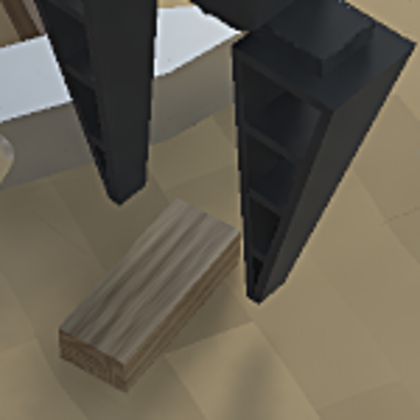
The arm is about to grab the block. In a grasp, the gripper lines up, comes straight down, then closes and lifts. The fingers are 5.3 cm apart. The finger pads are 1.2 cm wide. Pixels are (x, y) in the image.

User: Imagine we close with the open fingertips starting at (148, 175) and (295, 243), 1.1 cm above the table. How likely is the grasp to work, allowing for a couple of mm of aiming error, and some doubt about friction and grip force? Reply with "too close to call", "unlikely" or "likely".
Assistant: unlikely
